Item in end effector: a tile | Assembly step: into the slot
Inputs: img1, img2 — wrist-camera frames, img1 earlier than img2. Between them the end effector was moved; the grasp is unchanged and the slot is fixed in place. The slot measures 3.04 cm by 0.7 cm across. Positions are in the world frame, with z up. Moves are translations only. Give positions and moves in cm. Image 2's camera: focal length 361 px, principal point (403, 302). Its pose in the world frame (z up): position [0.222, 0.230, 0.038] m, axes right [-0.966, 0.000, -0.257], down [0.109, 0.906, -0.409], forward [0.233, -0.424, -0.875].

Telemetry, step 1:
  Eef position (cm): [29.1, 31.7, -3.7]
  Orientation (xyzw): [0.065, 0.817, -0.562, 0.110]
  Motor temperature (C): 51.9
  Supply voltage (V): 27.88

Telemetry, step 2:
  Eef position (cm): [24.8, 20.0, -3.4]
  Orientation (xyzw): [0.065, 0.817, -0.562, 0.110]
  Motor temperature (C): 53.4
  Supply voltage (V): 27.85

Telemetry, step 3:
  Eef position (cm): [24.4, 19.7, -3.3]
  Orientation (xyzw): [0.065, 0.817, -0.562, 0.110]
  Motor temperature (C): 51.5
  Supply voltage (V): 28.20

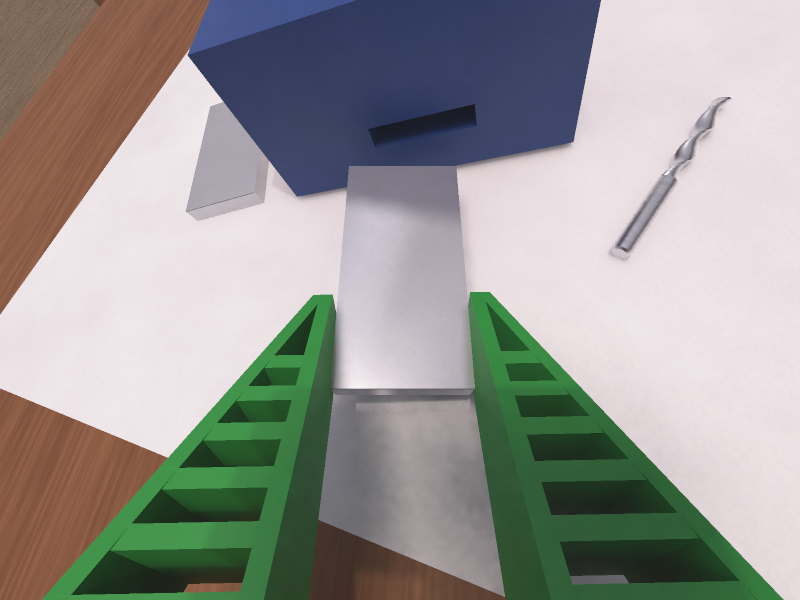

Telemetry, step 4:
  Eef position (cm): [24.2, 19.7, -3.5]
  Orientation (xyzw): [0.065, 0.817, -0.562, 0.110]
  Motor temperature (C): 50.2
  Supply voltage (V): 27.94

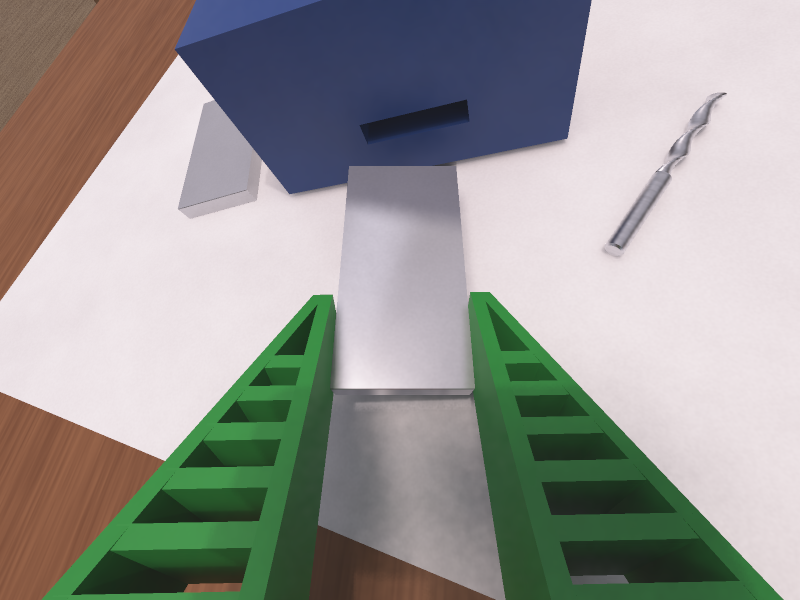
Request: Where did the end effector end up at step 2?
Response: [24.8, 20.0, -3.4]
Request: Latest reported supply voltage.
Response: 27.94 V
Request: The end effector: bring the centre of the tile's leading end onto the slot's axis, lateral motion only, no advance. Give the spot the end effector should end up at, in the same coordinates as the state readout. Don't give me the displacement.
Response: [23.7, 19.7, -3.0]
